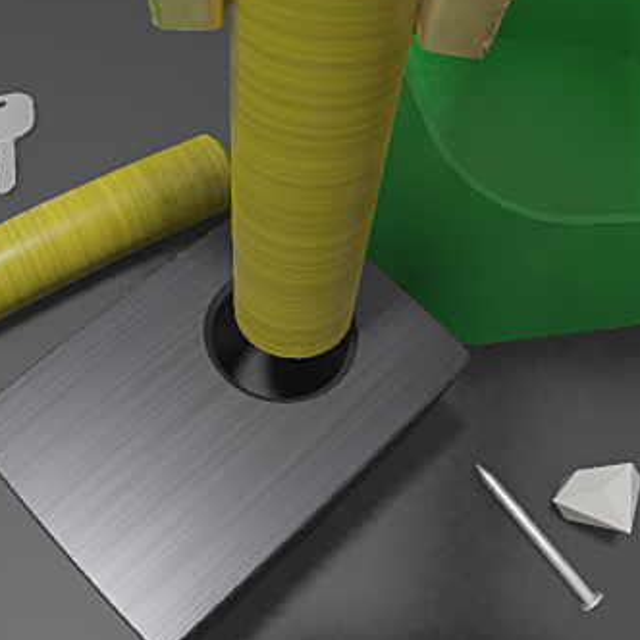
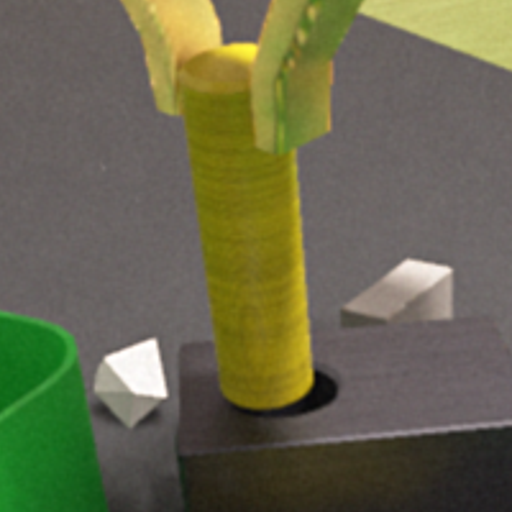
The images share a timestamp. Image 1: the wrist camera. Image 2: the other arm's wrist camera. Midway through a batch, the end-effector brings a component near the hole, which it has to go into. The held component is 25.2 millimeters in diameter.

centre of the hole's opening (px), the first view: [281, 330]
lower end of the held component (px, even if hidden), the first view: [293, 312]
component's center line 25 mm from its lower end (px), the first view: [300, 237]
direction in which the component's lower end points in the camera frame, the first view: [-0.09, 0.45, 0.89]
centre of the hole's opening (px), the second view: [283, 387]
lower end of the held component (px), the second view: [266, 385]
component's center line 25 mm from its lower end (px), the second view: [258, 307]
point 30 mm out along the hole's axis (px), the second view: [274, 286]
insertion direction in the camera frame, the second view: [0.06, 0.83, 0.56]
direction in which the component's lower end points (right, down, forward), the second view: [0.06, 0.75, 0.65]
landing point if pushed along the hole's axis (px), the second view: [267, 390]
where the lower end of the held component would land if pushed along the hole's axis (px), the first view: [292, 315]

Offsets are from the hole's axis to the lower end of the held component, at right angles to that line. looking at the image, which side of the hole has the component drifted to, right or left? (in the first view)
right

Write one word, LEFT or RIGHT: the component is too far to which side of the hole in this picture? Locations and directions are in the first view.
RIGHT

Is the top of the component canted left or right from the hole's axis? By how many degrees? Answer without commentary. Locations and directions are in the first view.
5° left

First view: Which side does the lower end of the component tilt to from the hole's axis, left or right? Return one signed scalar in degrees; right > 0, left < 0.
5

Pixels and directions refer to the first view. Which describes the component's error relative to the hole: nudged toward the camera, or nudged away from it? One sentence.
It's nudged away from the camera.

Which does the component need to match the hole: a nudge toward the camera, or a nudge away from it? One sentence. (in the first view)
It needs a nudge toward the camera.

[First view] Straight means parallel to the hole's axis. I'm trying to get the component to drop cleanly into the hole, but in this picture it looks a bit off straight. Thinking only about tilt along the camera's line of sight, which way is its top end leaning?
Away from the camera

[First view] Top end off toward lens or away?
away

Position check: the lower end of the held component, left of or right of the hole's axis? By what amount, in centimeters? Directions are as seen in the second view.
0.4 cm left

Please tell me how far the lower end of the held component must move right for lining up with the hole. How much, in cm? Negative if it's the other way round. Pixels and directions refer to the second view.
0.4
